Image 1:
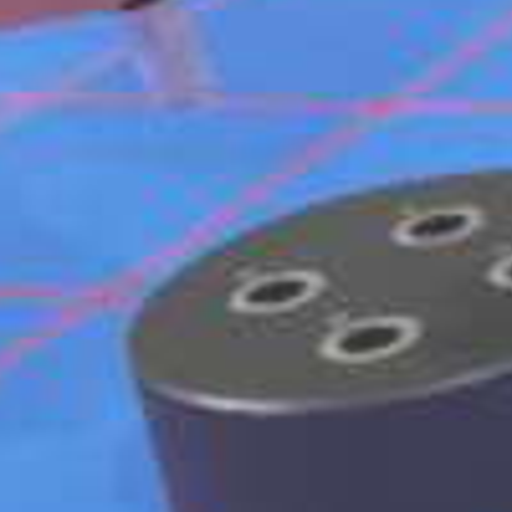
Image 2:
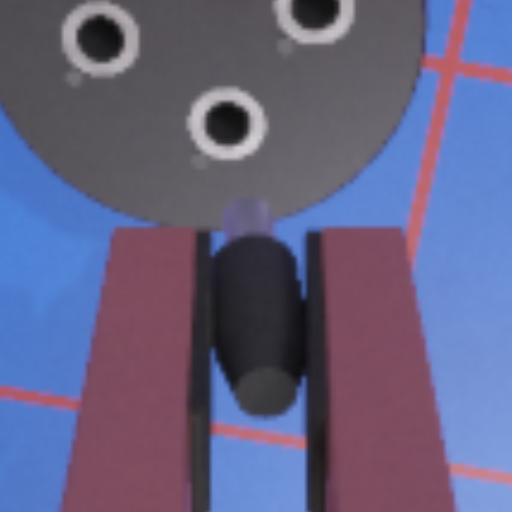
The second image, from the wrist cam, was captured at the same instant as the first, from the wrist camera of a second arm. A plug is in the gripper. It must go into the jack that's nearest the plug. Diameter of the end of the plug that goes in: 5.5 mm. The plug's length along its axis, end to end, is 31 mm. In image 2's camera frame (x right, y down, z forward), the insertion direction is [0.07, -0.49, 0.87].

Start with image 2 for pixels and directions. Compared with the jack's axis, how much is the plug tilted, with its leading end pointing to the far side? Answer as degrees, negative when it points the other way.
-5
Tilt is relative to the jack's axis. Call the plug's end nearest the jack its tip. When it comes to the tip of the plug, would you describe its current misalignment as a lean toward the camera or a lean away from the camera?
Toward
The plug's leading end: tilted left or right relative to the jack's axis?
left
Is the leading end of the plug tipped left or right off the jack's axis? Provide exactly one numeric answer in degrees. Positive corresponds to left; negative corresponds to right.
8
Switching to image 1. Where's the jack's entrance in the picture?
[277, 292]
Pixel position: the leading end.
[190, 97]
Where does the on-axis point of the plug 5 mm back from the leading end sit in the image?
[167, 48]
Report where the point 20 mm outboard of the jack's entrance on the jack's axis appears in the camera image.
[226, 91]
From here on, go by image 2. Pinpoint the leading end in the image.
[247, 214]
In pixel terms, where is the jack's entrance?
[227, 124]
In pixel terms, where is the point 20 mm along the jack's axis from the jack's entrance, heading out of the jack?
[211, 198]
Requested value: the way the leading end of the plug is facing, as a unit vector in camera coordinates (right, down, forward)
[-0.06, -0.58, 0.81]
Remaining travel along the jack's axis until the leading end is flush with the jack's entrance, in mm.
21.0 mm
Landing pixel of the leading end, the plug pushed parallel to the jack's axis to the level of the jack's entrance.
[261, 135]
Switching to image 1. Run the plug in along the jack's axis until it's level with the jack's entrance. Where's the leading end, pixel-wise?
[244, 311]
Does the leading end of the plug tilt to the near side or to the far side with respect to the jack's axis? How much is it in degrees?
far side, 3°
